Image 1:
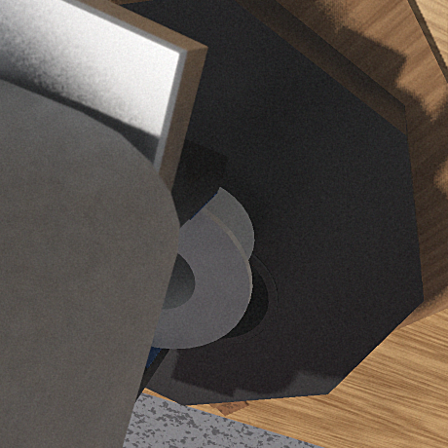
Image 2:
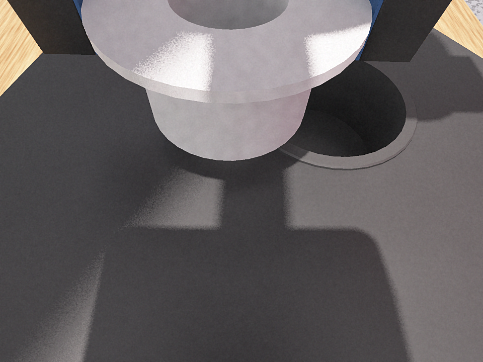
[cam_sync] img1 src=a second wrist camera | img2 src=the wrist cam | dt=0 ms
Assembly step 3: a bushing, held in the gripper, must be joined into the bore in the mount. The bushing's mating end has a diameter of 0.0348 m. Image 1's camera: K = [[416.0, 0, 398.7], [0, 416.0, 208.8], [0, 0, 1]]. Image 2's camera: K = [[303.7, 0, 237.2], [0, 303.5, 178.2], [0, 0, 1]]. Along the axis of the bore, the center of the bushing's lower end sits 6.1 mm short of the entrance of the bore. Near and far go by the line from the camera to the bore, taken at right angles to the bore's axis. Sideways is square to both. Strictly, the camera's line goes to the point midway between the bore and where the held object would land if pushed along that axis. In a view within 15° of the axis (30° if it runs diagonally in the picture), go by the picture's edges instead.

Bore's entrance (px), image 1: (209, 293)
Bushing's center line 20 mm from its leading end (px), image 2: (228, 13)
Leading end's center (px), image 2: (229, 99)
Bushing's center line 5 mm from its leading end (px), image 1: (187, 239)
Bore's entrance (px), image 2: (329, 96)
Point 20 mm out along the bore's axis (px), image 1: (181, 335)
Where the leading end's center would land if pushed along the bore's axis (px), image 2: (229, 118)
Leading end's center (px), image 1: (195, 231)
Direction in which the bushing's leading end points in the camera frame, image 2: [-0.02, 0.54, 0.84]
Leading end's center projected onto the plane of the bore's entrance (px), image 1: (203, 221)

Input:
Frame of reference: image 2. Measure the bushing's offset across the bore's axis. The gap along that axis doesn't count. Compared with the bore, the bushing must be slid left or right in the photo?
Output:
Right

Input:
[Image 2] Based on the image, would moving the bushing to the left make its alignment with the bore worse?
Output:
Yes

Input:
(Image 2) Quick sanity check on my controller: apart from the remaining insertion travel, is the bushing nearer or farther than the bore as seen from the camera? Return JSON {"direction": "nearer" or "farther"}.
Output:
{"direction": "nearer"}

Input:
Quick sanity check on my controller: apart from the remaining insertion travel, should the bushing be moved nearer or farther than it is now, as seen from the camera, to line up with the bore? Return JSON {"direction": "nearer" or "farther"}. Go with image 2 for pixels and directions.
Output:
{"direction": "farther"}
